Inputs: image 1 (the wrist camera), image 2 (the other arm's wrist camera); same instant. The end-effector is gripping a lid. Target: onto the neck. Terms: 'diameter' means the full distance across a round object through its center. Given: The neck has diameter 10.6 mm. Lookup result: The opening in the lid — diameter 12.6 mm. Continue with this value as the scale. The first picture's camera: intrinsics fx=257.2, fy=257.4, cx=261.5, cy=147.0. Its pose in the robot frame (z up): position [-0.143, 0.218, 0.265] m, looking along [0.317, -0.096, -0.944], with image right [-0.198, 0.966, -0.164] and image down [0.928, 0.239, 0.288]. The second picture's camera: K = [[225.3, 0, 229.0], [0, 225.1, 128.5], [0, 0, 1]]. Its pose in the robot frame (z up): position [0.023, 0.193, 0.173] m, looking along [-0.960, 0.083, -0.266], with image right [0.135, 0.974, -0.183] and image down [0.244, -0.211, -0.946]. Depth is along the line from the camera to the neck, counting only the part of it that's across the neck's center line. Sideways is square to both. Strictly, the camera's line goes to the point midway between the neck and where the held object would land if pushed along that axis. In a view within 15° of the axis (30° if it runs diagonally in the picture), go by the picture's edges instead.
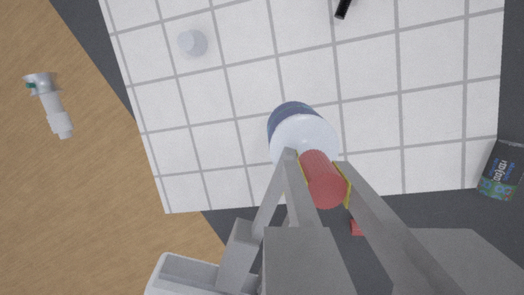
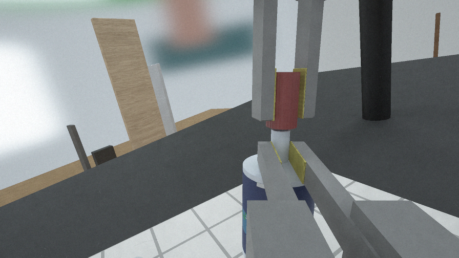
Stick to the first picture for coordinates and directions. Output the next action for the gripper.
It's lined up and straight, so push it straight on.

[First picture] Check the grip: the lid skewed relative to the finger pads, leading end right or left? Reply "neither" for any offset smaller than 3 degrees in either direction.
neither
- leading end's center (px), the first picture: (312, 164)
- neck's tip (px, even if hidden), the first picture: (311, 162)
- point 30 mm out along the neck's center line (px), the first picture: (325, 189)
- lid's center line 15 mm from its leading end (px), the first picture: (318, 176)
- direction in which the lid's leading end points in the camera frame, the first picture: [-0.01, -0.32, 0.95]
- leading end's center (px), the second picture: (281, 126)
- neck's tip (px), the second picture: (280, 129)
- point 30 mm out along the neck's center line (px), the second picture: (283, 75)
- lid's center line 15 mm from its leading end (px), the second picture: (282, 99)
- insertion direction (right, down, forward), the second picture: [0.01, 0.97, 0.24]
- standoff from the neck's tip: 2 mm
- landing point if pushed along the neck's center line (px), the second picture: (281, 129)
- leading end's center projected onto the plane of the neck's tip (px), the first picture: (311, 162)

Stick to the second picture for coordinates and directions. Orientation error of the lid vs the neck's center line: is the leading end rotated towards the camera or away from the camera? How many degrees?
0 degrees

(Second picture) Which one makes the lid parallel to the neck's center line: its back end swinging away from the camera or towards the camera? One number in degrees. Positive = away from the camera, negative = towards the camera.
0
